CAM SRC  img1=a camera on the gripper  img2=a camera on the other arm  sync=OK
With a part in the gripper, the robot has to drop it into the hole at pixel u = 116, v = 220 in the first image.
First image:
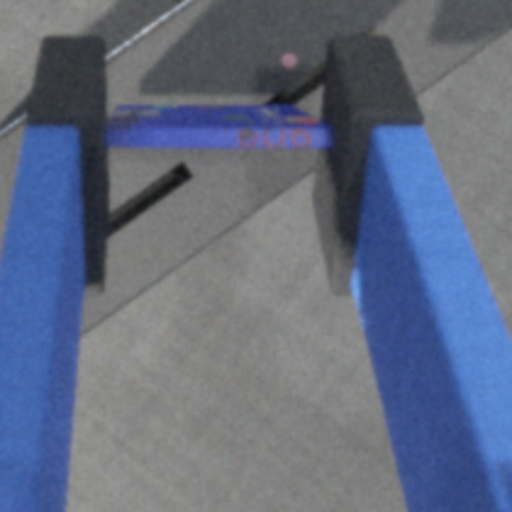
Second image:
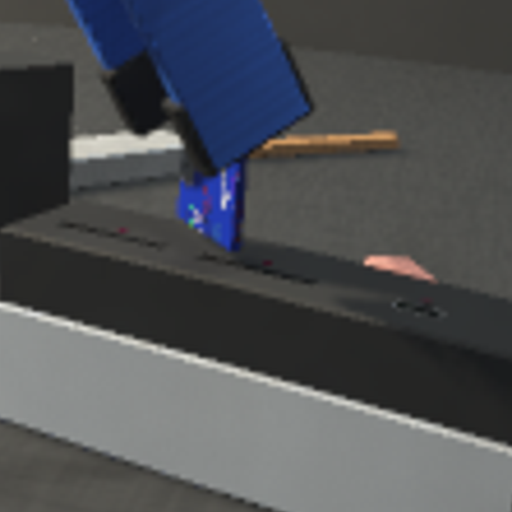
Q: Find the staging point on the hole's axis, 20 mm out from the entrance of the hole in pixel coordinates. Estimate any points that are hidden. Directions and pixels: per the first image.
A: (108, 252)

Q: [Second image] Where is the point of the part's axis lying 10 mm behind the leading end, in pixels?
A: (211, 183)

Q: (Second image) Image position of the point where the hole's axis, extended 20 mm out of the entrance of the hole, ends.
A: (116, 135)

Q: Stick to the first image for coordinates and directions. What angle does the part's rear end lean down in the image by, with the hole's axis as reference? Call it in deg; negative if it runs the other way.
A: 0

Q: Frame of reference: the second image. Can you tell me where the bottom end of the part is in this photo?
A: (208, 233)

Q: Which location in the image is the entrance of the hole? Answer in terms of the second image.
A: (111, 234)

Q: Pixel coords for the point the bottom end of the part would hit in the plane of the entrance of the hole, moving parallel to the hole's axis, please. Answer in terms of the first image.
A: (204, 110)

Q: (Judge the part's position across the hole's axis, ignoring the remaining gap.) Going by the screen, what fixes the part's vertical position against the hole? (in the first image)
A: Bring it lower

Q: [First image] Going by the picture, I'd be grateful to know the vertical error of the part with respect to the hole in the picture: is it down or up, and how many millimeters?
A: Up, 15.2 mm

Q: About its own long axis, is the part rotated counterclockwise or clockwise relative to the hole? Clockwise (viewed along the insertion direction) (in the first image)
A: clockwise

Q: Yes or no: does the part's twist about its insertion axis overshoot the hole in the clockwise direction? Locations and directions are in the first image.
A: Yes

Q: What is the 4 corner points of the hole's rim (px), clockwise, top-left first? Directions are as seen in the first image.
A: (38, 263), (183, 160), (194, 176), (49, 280)

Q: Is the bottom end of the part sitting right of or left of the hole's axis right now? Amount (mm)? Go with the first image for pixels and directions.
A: right, 12.2 mm

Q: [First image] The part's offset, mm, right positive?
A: 12.2 mm

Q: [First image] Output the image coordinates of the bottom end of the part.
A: (205, 112)

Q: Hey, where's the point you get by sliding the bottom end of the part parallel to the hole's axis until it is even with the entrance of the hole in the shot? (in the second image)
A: (206, 248)

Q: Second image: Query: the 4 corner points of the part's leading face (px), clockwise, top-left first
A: (177, 216), (186, 216), (240, 251), (230, 251)

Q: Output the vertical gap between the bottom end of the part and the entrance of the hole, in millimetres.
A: 3.0 mm

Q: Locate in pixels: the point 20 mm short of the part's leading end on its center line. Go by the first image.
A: (212, 126)

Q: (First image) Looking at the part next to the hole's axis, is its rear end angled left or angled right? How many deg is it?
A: 0°

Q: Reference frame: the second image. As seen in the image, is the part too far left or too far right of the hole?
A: Too far right

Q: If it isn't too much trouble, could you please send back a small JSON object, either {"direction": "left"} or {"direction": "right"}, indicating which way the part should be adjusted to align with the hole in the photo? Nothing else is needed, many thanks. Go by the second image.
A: {"direction": "left"}
